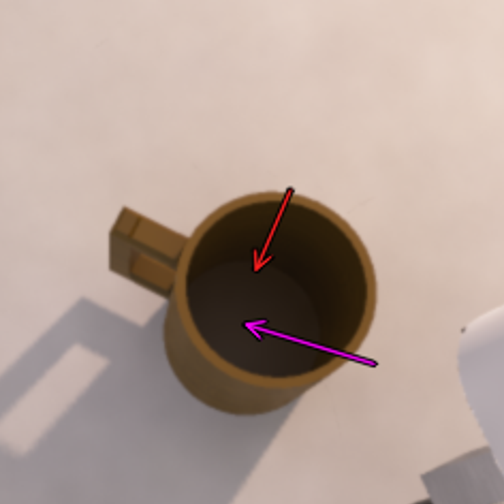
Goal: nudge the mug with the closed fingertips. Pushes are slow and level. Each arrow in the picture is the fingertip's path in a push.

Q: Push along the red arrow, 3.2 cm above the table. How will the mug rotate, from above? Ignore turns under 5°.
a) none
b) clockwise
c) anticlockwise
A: a
